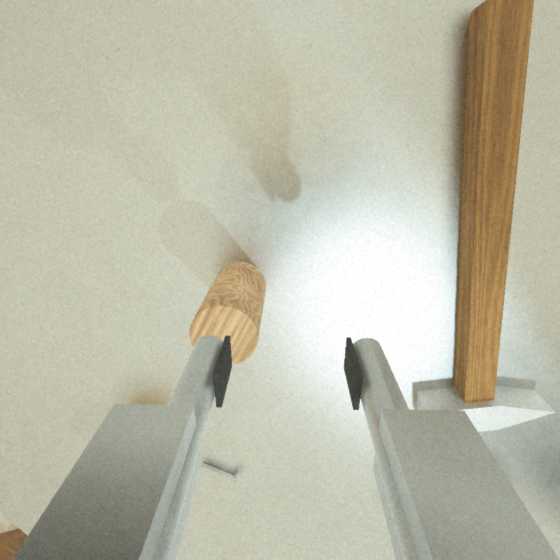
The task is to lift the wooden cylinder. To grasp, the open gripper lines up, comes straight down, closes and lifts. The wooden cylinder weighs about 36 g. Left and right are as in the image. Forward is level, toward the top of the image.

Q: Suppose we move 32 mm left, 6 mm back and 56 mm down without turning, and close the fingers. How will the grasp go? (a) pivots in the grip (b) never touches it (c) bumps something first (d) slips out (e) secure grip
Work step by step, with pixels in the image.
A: Open fingertips: (193, 303) and (275, 304)
Their height above the table: 31 mm
Way in: clear.
The fingers overlap it by 32 mm from their tips.
Width at the pads: 34 mm
Once gripped, the pads press on it head-on.
Weight: about 36 g
Center of mass: (233, 307), 2 mm horizontally from the middle of where it's gripped
The pads can hold that.
Answer: e
